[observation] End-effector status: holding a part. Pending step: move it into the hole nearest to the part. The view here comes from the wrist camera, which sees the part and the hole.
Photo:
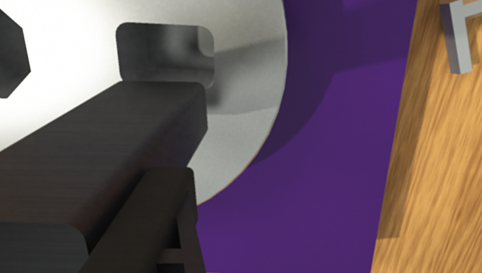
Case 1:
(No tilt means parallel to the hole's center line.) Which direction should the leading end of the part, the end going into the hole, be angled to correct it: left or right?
left
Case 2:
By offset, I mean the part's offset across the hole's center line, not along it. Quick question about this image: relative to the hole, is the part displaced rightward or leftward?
It's displaced rightward.
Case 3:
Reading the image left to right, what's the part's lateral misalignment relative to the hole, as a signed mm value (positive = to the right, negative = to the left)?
+1 mm
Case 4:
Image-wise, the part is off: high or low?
Low
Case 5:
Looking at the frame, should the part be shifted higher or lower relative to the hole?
Higher
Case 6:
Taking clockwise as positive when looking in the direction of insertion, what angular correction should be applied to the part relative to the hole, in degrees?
2°
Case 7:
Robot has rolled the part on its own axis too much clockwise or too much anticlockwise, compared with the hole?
anticlockwise
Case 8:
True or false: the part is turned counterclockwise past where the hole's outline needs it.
True
